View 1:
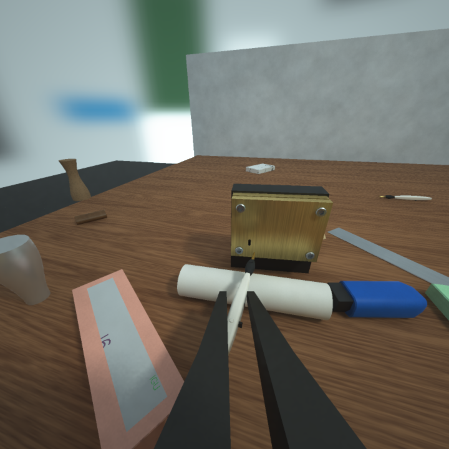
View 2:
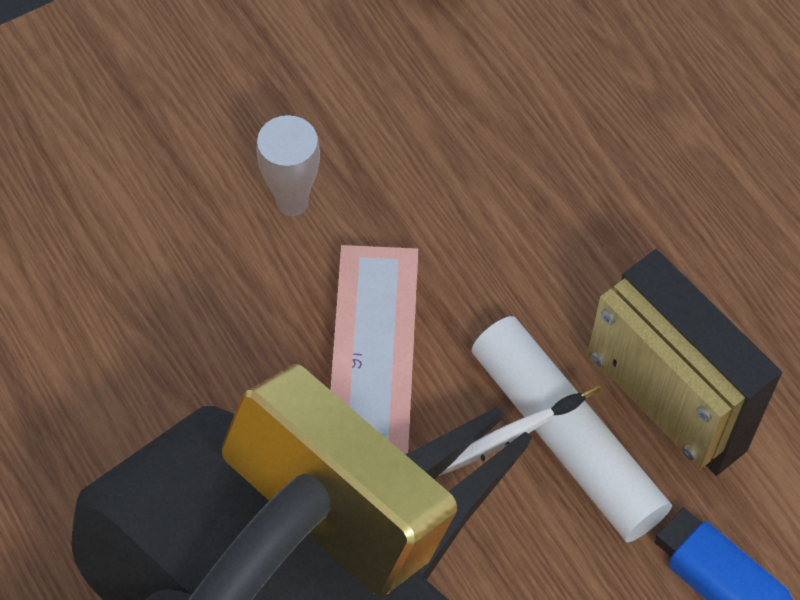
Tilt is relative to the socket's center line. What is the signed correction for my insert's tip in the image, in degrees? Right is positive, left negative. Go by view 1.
-10.6°
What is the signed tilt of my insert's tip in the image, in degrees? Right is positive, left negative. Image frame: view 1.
10.6°
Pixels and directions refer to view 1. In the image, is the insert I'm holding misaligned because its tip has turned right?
Yes
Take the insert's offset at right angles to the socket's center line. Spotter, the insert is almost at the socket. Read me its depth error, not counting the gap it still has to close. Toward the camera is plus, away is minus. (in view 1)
-2 mm
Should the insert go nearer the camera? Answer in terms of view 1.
Yes
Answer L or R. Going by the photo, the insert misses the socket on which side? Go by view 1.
R
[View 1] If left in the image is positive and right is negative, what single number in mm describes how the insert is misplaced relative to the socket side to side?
-3 mm
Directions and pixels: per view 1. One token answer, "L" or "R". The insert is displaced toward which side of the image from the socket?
R
